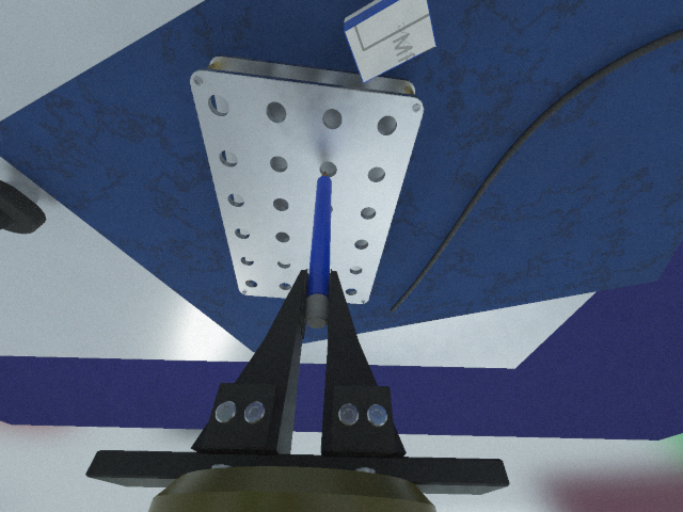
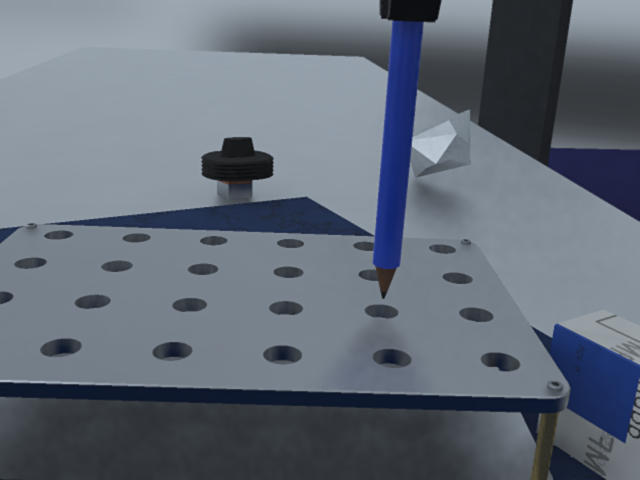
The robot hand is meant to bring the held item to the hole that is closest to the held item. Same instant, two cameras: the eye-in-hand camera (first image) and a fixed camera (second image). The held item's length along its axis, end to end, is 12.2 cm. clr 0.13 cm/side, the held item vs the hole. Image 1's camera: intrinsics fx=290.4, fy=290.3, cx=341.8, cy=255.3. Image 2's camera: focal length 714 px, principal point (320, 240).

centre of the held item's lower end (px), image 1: (325, 171)
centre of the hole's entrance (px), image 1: (328, 169)
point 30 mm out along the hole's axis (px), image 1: (325, 193)
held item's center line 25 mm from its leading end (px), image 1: (323, 191)
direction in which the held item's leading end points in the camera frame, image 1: [-0.01, -0.71, 0.70]
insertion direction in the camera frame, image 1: [0.02, -0.72, 0.70]
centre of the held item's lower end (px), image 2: (383, 298)
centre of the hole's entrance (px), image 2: (381, 311)
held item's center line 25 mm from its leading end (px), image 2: (388, 234)
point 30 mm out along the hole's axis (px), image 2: (387, 234)
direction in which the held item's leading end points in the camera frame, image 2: [-0.05, 0.93, 0.36]
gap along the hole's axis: 4 mm
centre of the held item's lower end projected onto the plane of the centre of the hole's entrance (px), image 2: (382, 309)
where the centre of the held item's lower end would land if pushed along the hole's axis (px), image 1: (325, 168)
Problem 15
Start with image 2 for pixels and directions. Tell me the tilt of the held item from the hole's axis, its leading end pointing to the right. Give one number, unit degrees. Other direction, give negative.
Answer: 0
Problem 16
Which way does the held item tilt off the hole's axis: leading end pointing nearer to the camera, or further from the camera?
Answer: further
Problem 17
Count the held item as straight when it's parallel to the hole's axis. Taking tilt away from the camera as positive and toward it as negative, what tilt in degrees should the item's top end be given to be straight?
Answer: +2°
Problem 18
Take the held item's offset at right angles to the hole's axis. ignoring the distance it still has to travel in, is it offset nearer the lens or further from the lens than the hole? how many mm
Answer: further from the lens, 2 mm
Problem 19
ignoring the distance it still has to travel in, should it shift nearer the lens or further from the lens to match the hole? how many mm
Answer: nearer the lens, 2 mm
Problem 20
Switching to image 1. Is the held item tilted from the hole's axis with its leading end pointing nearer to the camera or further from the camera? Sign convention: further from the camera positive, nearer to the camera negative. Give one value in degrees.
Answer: 0
